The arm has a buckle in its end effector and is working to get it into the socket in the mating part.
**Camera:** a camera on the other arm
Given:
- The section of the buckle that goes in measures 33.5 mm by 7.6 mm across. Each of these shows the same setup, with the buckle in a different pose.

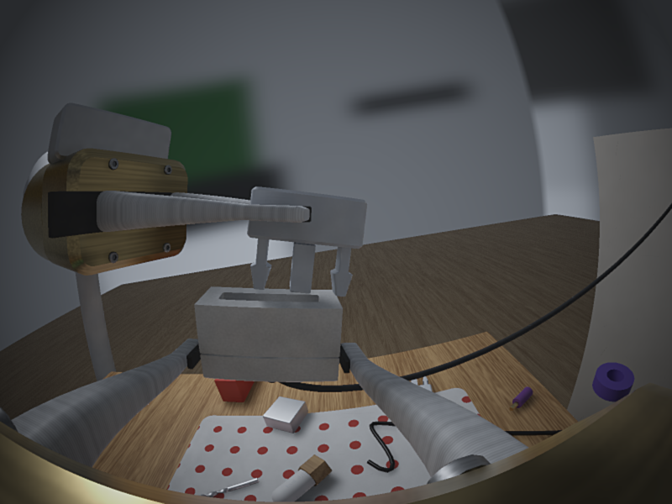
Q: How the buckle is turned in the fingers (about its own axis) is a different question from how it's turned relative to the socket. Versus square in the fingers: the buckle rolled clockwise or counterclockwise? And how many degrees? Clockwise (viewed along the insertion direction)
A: Counterclockwise, 24°

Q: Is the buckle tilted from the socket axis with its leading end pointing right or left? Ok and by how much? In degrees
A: Left, 4°

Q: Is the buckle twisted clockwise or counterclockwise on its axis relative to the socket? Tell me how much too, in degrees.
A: Counterclockwise, 1°
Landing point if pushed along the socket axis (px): (299,298)

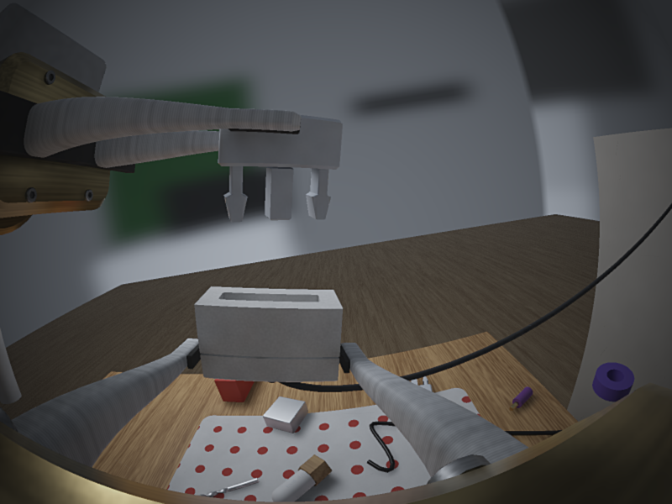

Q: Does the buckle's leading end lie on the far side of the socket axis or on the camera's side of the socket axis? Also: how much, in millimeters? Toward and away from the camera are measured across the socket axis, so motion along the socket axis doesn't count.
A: Camera's side, 2 mm

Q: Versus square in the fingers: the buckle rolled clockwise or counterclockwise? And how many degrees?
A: Counterclockwise, 17°

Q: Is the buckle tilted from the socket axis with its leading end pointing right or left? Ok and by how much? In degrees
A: 0°

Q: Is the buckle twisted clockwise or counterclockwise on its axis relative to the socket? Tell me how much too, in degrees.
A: Counterclockwise, 17°
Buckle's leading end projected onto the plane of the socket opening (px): (276,298)

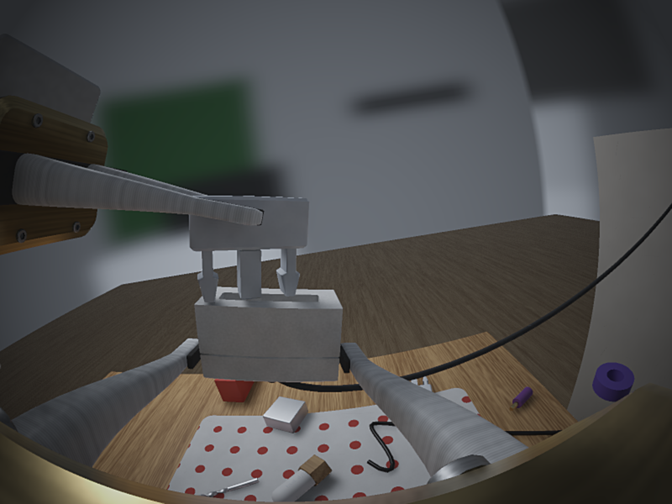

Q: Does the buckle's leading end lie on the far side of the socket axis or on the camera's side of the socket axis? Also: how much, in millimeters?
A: Camera's side, 1 mm

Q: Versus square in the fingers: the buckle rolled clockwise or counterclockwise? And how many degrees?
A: Counterclockwise, 19°

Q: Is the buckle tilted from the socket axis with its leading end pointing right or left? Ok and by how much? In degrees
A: 0°

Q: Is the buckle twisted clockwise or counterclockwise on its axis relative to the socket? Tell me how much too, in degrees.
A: Counterclockwise, 19°
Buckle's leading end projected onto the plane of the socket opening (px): (249,298)

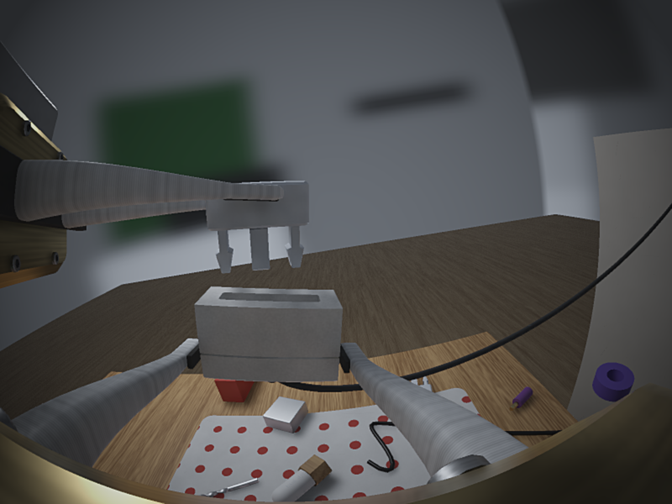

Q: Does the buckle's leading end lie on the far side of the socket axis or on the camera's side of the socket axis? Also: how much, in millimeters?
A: Far side, 17 mm

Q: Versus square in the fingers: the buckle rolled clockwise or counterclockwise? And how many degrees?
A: Clockwise, 16°

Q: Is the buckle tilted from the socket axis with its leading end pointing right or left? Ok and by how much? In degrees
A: Right, 4°

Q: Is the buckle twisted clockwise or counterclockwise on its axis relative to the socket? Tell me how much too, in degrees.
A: Counterclockwise, 9°
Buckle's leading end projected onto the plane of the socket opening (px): (260,284)

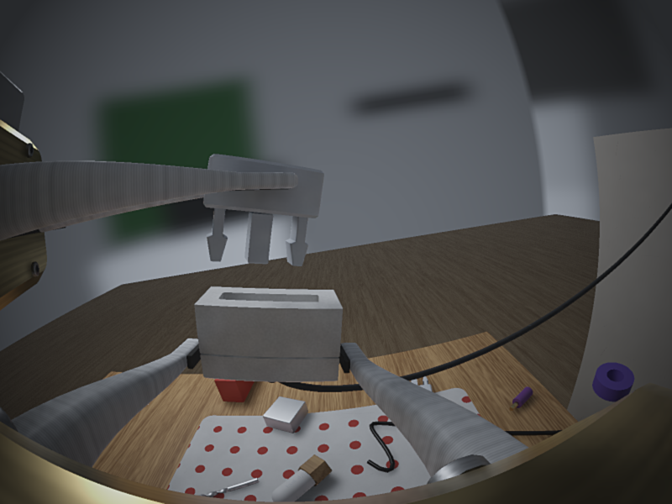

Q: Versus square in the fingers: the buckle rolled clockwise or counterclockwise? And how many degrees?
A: Clockwise, 11°

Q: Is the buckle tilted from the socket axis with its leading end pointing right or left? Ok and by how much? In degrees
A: Left, 5°

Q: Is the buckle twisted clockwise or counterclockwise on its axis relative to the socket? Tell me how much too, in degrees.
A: Counterclockwise, 17°
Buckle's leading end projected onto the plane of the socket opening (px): (256,296)

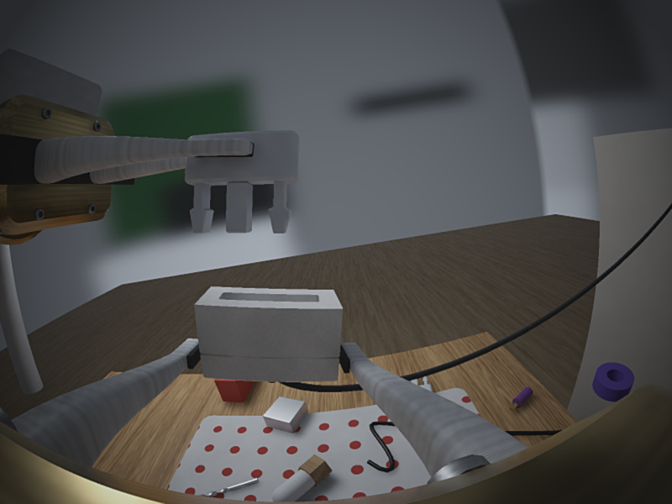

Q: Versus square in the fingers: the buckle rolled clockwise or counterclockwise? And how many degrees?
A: Clockwise, 1°

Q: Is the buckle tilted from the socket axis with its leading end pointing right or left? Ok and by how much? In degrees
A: Right, 1°

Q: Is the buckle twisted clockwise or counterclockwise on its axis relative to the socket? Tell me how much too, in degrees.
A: Clockwise, 5°
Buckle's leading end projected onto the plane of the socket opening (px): (240,296)

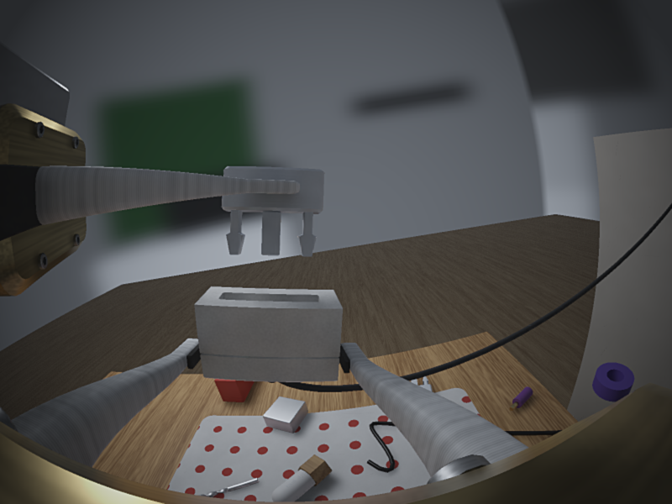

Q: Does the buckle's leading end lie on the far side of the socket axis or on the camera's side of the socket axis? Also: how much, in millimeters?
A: Far side, 13 mm

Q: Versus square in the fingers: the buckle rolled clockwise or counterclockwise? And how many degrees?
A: Clockwise, 19°

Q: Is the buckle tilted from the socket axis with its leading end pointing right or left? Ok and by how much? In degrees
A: 0°

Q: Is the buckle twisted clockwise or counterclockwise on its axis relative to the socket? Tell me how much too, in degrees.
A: Counterclockwise, 2°
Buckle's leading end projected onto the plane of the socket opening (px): (270,286)
